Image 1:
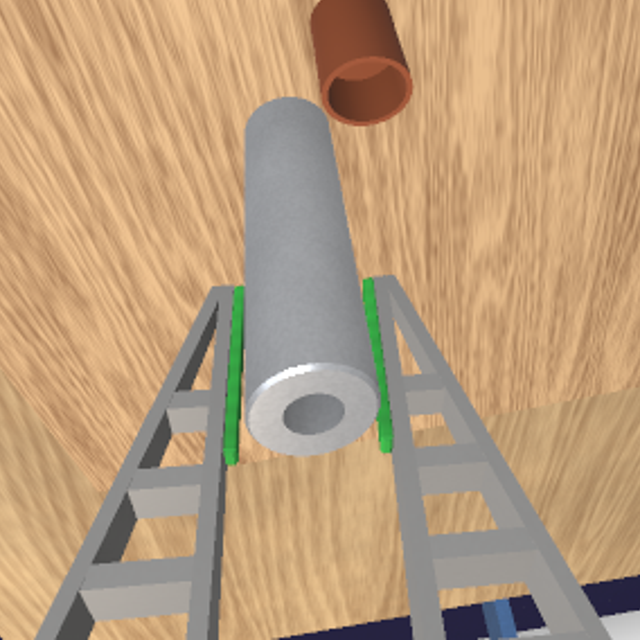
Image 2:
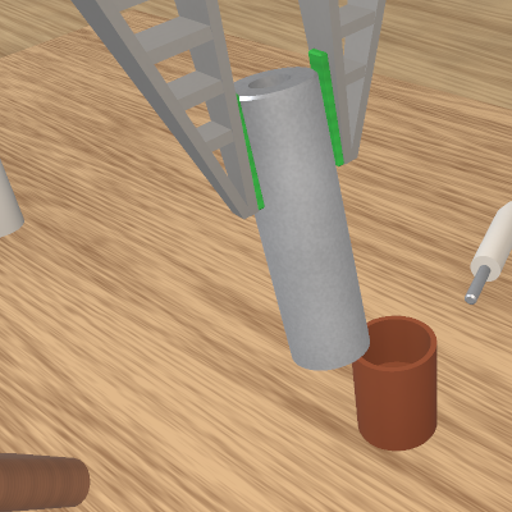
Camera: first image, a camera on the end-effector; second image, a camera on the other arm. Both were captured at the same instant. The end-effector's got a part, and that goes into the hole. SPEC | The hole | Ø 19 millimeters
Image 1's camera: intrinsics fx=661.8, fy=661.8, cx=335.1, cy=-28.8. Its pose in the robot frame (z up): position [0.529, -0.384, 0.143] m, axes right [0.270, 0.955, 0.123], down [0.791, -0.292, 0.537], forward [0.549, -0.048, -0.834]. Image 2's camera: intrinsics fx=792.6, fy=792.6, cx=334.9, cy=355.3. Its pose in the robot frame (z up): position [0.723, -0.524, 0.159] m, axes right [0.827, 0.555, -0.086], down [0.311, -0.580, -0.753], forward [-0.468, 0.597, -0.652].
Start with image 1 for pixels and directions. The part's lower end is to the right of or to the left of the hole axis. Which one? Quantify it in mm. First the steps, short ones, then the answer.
Tip at (287, 132), hole at (367, 92)
Gap along the axis ≈ 10.5 mm
Pushed straight in, it lands at (284, 99)
Its miss has a component of 82.9 px left
Scale that way ≈ 4.25 px/mm
Offset = 82.9 / 4.25 = 19.5 mm
So: 19.5 mm left
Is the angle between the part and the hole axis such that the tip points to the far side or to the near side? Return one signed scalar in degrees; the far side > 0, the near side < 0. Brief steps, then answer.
If it were straight, the part would be seen about 46° from end-on
It's seen about 37° from end-on
Its rear end leans 46 - 37 = 9° to the near side, so its tip points to the far side
So: 9
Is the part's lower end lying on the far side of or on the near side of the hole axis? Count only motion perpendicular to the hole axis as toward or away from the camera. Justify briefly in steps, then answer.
Image 1: tip at (287, 132), hole at (367, 92)
Image 2: tip at (330, 347), hole at (393, 342)
Let g be the gap along the axis, d the offset away from image 1's camera, and s the offset to the right in image 1
s ≈ -19.5 mm
In image 1 it looks 4.5 mm out along the axis: 0.7 g + 0.71 d + 0.06 s = 4.5
In image 2 it looks -0.3 mm out along the axis: 0.77 g - 0.43 d + 0.48 s = -0.3
Solving: g = 10.5 mm, d = -2.3 mm
So: near side
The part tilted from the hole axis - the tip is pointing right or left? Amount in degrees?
1° left
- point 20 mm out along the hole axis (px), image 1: (382, 157)
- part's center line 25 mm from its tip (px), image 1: (295, 215)
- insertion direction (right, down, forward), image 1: [-0.12, -0.54, 0.83]
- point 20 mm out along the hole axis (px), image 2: (390, 278)
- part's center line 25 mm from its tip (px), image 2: (308, 252)
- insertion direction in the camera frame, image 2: [0.09, 0.75, 0.65]
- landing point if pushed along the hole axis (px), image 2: (334, 379)
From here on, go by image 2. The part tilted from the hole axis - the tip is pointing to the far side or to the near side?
near side
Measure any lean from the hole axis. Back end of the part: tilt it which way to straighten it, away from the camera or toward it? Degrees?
Toward the camera, 7°
